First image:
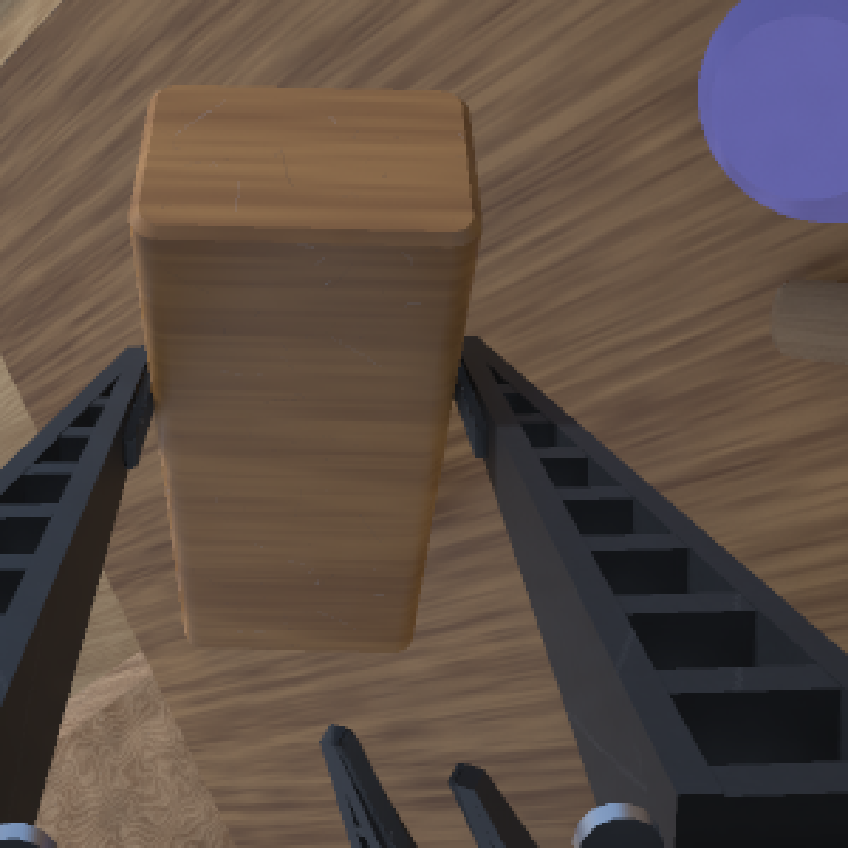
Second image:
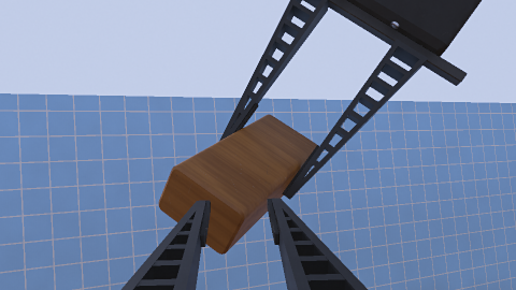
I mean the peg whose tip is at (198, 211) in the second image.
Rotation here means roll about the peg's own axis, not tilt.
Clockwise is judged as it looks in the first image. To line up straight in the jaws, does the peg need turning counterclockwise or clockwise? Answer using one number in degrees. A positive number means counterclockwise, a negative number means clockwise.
3

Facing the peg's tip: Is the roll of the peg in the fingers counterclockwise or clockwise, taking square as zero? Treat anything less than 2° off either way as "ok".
counterclockwise

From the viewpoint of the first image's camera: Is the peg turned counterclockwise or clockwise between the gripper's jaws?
clockwise
